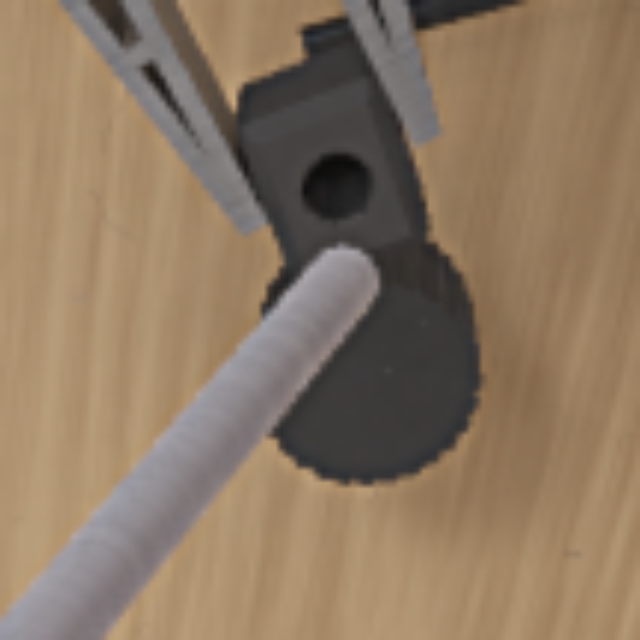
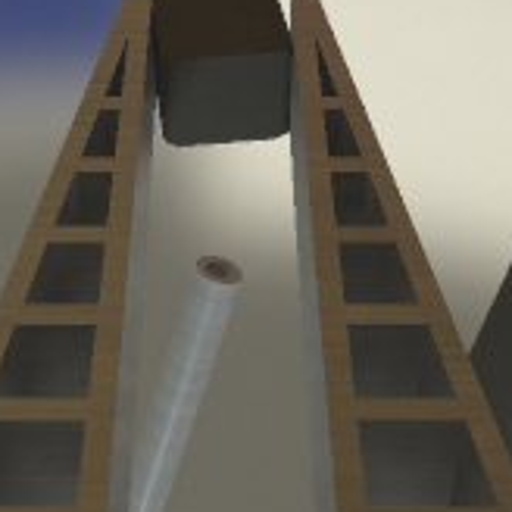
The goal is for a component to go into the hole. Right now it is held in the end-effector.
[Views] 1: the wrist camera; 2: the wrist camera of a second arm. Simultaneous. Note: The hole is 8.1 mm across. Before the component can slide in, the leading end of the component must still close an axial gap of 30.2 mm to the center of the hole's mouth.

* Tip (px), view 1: (343, 281)
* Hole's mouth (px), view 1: (337, 189)
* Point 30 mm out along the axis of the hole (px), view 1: (351, 293)
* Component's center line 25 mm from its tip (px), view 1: (270, 368)
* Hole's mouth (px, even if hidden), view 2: (219, 106)
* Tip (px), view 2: (219, 269)
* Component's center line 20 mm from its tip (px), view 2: (185, 371)
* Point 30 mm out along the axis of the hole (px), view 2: (220, 261)
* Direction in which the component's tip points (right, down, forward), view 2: [0.27, -0.88, -0.40]
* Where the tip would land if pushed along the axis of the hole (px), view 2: (219, 114)
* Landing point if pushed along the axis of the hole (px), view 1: (330, 177)
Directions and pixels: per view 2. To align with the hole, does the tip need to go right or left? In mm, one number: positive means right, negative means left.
0.1
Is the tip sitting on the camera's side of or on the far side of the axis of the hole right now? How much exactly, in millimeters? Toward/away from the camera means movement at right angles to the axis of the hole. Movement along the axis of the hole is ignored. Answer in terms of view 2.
1.7 mm to the camera's side
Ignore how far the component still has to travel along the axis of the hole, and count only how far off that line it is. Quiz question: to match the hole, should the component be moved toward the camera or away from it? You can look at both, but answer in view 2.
Away from it
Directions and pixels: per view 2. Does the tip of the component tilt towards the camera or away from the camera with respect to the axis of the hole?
Away
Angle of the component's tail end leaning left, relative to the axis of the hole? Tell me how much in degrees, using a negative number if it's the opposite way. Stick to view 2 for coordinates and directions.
16
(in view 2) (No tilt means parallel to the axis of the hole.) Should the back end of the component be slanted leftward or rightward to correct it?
It should be slanted rightward.
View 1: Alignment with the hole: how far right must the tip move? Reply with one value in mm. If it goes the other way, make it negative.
0.6
